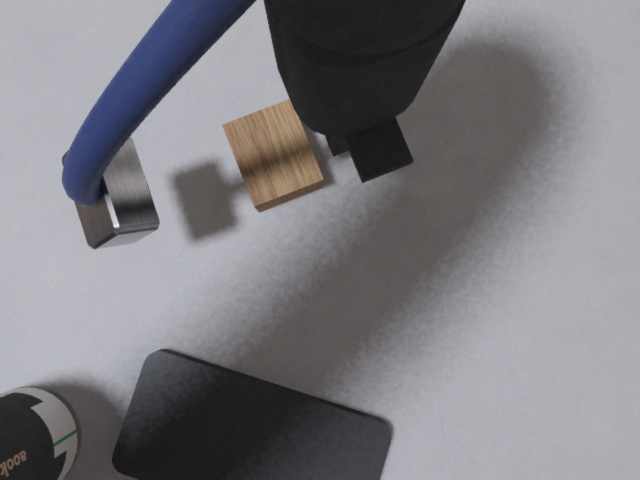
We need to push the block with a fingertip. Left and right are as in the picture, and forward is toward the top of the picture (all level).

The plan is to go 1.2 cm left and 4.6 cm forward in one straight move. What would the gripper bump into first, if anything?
Nothing
